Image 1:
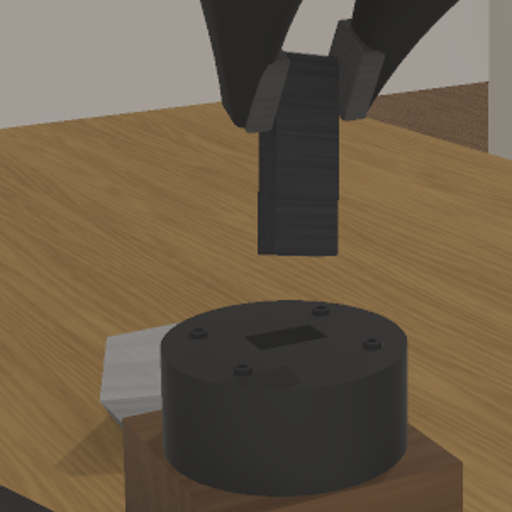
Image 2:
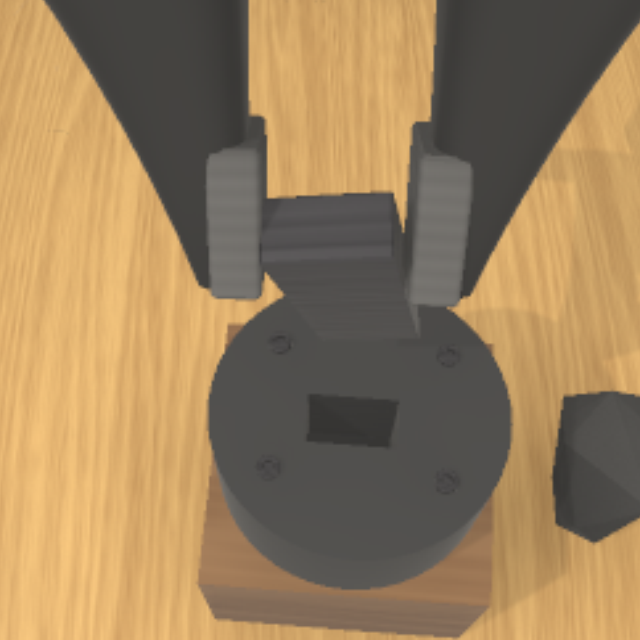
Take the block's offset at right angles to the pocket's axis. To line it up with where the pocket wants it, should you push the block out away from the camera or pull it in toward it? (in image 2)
Pull in

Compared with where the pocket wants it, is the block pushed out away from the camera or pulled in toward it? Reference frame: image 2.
Pushed out

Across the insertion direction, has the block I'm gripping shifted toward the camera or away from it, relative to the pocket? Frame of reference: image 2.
It has shifted away from the camera.

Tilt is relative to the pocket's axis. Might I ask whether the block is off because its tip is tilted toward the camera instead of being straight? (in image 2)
No

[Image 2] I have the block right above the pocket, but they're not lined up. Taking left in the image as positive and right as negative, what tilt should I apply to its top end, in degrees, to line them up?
-8°

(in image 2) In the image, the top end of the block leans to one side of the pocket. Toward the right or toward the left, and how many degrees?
Toward the left, 8°

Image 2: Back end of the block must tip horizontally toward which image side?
Right
